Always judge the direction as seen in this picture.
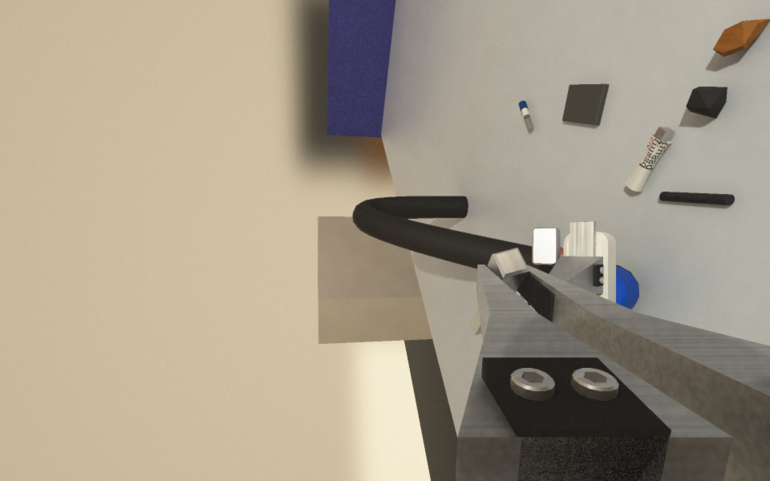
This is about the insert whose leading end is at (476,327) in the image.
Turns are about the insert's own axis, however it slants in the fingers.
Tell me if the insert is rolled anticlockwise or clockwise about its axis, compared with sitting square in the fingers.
anticlockwise

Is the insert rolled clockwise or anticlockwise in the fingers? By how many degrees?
15° anticlockwise
